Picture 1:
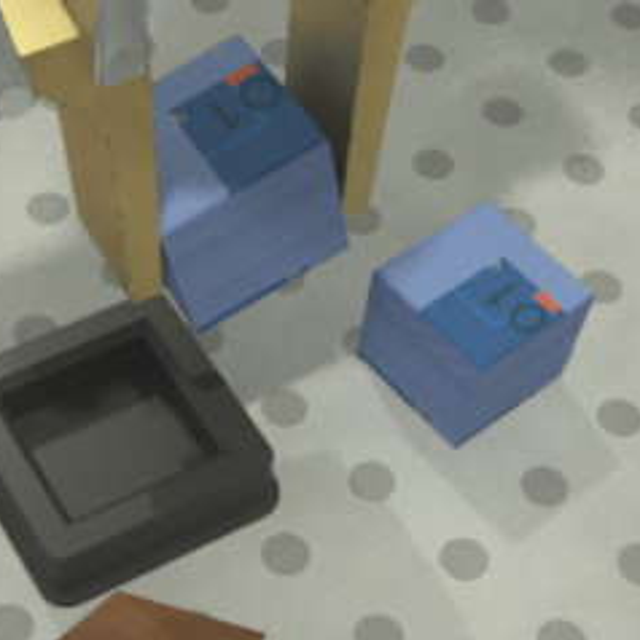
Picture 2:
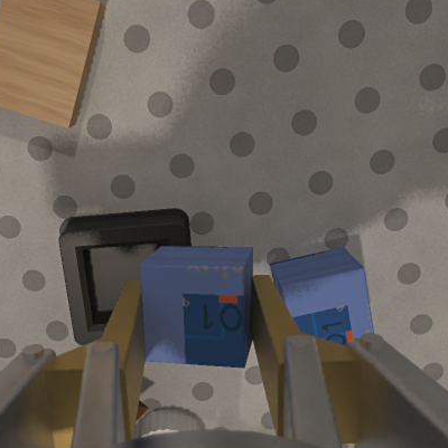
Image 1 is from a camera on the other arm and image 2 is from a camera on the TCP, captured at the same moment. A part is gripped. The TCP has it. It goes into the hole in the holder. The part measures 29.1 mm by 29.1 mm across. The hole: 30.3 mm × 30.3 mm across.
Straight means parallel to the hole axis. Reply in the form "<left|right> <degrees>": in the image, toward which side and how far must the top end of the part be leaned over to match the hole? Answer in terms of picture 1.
right 15
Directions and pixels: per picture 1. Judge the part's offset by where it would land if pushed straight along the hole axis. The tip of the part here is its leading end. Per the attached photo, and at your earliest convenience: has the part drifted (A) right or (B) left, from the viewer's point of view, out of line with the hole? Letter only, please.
A
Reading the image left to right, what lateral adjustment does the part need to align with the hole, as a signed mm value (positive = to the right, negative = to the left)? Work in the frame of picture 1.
-22.1 mm
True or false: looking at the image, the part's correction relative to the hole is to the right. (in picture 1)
False
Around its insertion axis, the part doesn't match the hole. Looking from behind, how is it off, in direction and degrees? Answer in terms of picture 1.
Clockwise by 2°
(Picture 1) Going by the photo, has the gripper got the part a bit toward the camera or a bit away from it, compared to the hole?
A bit away from the camera, 19.3 mm.
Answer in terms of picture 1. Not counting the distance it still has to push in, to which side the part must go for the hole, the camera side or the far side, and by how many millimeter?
To the camera side, 19.3 mm.
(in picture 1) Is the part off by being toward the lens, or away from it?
Away from the lens, 19.3 mm.
